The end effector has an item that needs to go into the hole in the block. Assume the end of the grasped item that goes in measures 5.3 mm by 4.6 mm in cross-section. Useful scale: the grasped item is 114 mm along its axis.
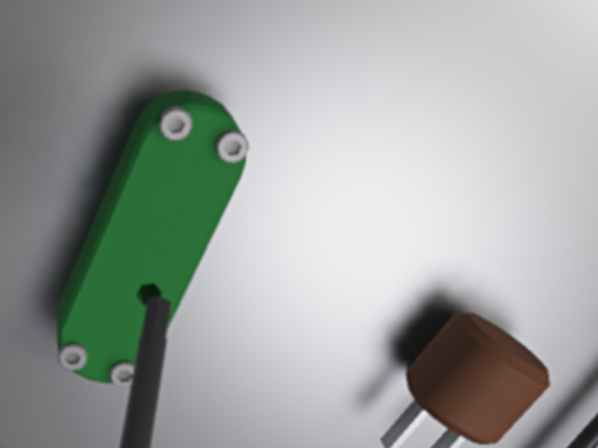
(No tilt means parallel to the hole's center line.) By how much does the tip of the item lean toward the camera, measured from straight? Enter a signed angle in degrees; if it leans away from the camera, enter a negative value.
15°
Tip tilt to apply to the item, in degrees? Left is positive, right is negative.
+14°
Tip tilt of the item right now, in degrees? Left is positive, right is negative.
-14°
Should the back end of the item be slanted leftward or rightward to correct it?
It should be slanted rightward.
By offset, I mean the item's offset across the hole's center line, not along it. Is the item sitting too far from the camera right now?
No
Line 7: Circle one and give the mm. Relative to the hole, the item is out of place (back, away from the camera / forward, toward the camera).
Forward, toward the camera, 12.7 mm
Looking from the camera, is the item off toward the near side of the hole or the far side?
Near side
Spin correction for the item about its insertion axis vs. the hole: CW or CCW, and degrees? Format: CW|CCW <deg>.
CW 21
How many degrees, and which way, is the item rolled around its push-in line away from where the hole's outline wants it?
21° counterclockwise.
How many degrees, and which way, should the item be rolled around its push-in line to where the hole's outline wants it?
21° clockwise.
